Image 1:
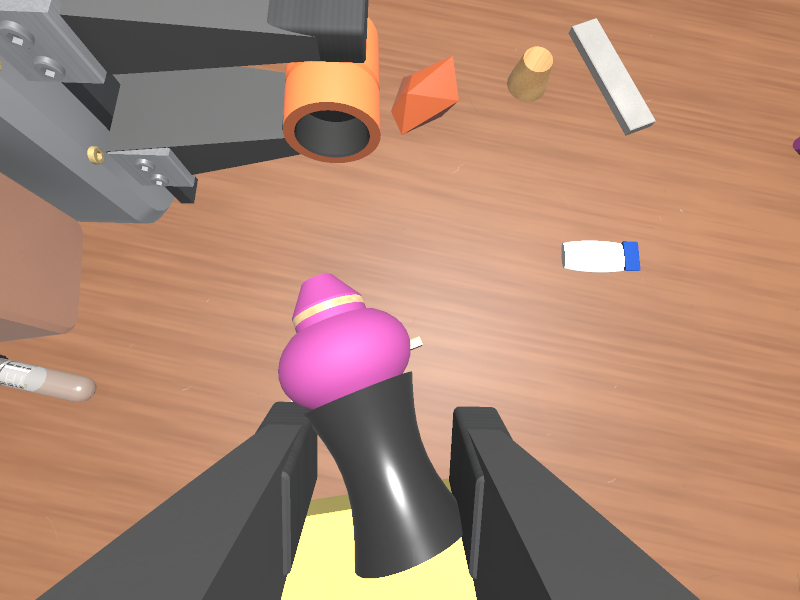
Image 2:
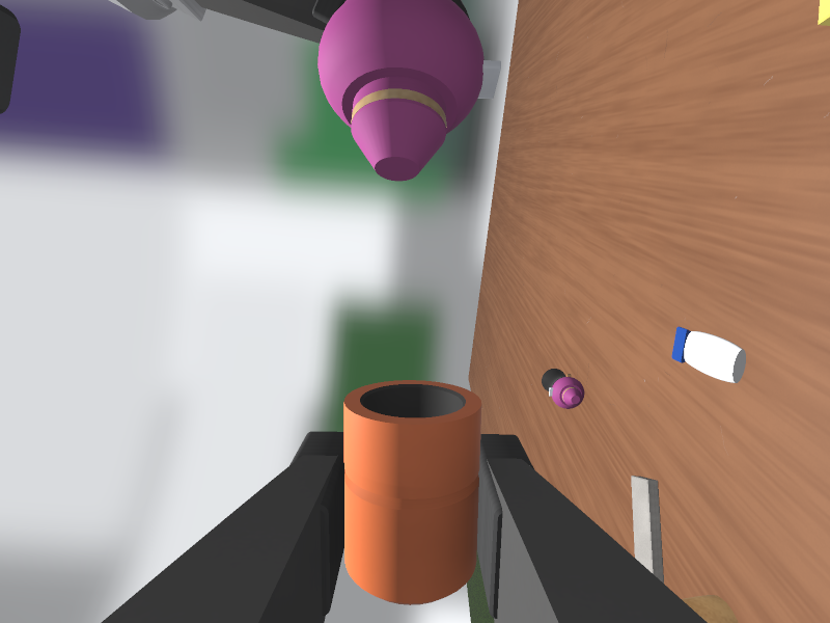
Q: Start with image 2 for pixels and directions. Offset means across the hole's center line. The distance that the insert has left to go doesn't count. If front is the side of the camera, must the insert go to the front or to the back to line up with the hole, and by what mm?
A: To the back, 2 mm.

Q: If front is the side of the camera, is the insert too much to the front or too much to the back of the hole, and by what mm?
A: Too much to the front, 2 mm.

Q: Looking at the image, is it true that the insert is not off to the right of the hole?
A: Yes

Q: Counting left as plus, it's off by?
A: 3 mm

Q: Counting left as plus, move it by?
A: -3 mm

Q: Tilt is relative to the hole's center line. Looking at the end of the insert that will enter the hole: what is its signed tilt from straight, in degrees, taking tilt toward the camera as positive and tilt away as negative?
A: 20°

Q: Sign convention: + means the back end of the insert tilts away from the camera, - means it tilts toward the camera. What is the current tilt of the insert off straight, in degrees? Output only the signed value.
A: +20
